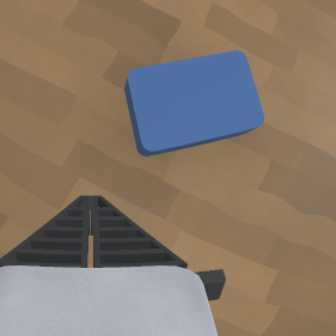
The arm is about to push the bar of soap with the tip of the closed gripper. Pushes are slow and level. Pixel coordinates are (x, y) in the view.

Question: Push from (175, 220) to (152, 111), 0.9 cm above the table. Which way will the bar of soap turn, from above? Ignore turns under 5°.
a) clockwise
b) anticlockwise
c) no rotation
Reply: a
